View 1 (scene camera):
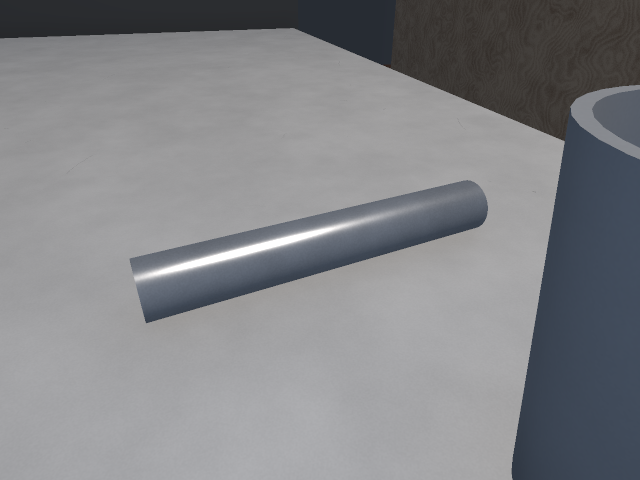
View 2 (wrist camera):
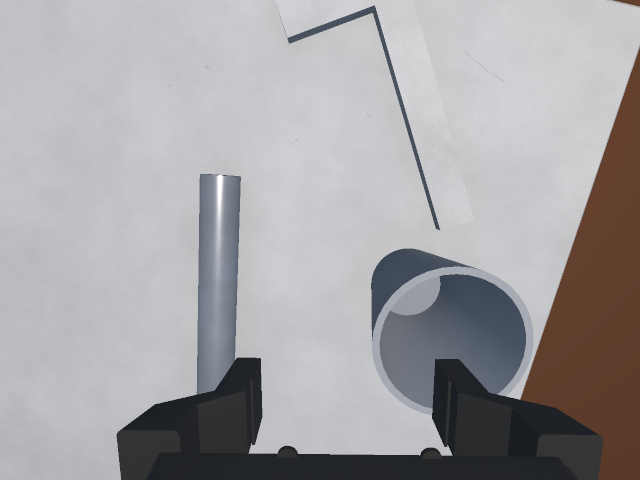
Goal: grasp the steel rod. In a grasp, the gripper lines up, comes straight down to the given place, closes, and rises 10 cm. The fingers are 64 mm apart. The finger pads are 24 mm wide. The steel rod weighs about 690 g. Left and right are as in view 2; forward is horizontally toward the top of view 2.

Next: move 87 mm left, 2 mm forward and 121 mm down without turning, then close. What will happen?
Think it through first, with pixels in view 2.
Open fingertips: [165, 287] and [257, 287]
Their height above the table: 12 mm
Way in: clear.
The fingers overlap it by 14 mm from their tips.
Width at the pads: 26 mm
Once gripped, the pads press on it head-on.
Weight: about 690 g
Center of mass: [217, 298], 8 mm horizontally from the middle of where it's gripped
The pads can hold that.
Answer: It's held firmly, and lifts cleanly.
